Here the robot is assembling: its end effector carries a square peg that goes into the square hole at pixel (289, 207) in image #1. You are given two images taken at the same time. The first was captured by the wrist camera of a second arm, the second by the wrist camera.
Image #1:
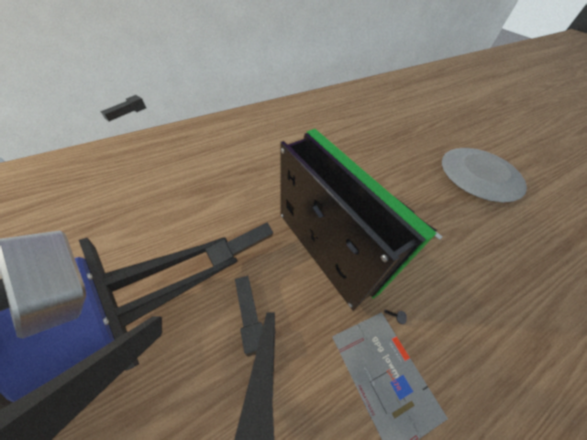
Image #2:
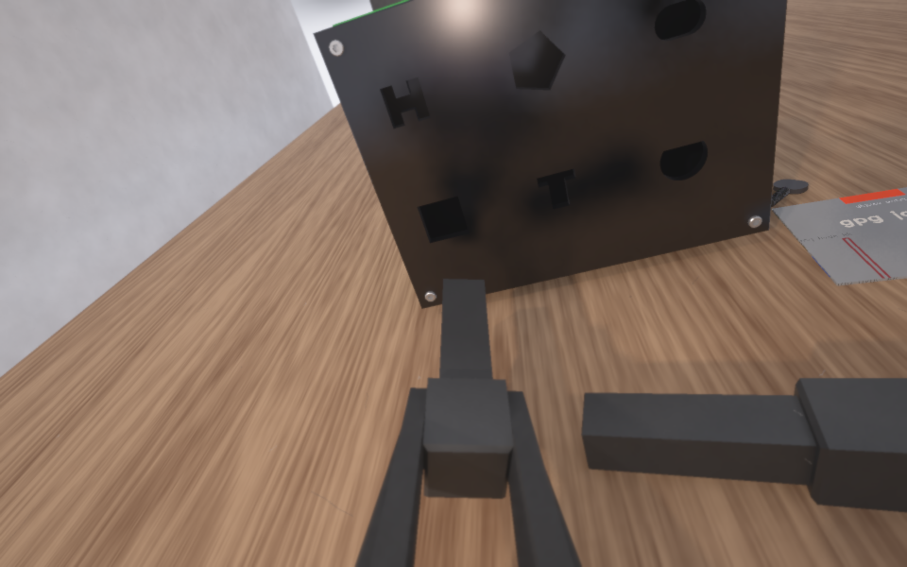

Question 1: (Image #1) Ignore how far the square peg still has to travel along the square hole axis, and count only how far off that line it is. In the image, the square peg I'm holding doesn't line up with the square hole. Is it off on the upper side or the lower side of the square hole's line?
lower
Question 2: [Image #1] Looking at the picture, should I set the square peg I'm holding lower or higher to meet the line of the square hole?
higher
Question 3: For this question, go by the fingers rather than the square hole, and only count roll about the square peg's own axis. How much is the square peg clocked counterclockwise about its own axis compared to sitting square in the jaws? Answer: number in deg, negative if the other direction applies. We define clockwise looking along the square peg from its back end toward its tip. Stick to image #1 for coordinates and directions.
0
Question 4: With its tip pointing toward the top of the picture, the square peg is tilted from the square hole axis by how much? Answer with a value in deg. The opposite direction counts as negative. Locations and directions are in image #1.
1
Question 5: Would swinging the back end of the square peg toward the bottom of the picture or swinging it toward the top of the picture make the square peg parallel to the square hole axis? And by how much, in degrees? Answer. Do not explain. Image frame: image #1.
1° up
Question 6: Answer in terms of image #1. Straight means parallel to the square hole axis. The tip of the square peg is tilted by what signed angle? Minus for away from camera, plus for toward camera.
+2°
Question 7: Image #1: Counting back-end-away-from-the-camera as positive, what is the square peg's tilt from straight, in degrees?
2 degrees
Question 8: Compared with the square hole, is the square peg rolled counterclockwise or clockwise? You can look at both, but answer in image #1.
clockwise
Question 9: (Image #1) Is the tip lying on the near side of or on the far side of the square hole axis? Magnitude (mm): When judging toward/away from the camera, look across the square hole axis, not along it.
12 mm to the far side
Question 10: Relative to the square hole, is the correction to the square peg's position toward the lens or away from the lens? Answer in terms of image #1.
Toward the lens
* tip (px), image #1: [270, 229]
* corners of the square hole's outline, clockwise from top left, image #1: [286, 198], [294, 207], [293, 217], [285, 207]
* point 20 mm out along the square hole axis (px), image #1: [273, 215]
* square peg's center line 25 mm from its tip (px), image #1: [248, 240]
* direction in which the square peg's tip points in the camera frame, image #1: [0.84, -0.44, 0.33]
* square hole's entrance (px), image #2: [443, 220]
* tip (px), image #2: [463, 295]
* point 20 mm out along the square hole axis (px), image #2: [441, 246]
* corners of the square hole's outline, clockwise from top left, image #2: [417, 206], [457, 196], [469, 233], [429, 243]
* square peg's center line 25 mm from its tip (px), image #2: [464, 346]
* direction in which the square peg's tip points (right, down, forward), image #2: [0.01, -0.56, 0.83]
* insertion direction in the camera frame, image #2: [0.02, -0.54, 0.84]
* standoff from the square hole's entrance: 26 mm
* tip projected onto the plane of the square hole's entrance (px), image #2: [463, 257]
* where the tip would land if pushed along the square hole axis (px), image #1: [290, 219]
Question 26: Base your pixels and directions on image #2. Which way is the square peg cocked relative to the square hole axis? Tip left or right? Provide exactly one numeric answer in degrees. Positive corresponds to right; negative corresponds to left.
-1
